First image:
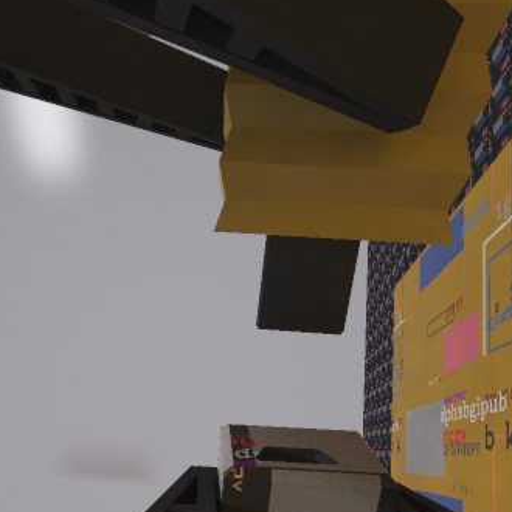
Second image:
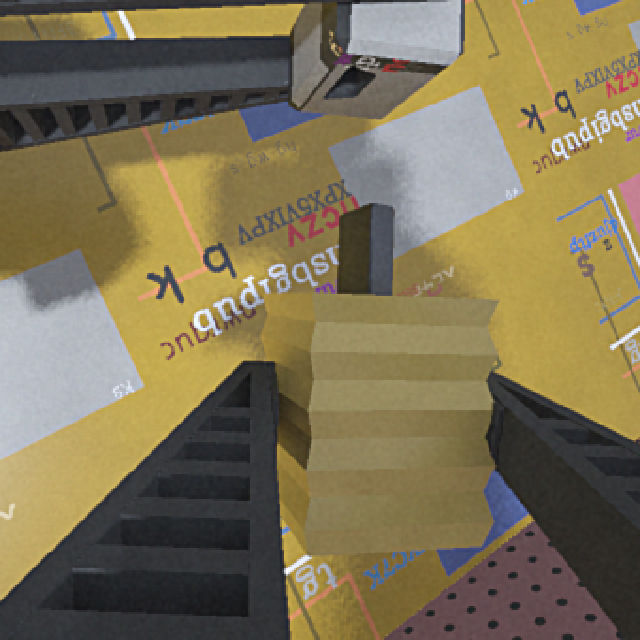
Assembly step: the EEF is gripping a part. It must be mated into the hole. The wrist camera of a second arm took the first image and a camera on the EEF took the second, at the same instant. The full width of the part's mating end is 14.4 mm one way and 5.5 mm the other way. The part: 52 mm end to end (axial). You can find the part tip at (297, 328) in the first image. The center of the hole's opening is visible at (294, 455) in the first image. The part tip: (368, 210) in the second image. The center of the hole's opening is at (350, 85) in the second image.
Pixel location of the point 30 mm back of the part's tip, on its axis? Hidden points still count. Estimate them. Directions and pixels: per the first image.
(326, 127)
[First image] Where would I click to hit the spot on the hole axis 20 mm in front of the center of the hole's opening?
(309, 347)
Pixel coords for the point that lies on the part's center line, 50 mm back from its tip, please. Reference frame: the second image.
(359, 502)
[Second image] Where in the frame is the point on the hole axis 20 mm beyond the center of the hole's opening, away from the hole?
(347, 197)
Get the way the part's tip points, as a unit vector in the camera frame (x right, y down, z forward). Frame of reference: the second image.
[0.04, -1.00, 0.03]
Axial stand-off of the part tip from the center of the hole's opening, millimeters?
22.4 mm
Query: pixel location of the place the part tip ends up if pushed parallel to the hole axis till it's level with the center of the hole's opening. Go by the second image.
(371, 83)
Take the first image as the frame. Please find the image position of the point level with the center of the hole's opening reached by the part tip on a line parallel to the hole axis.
(282, 446)
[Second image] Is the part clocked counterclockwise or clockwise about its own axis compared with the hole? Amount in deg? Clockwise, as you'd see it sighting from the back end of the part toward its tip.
clockwise, 2°
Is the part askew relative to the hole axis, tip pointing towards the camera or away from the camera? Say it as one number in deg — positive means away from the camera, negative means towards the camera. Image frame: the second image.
-1
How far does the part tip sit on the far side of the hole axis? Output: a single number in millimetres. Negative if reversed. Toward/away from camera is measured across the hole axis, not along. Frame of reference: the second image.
-0.5
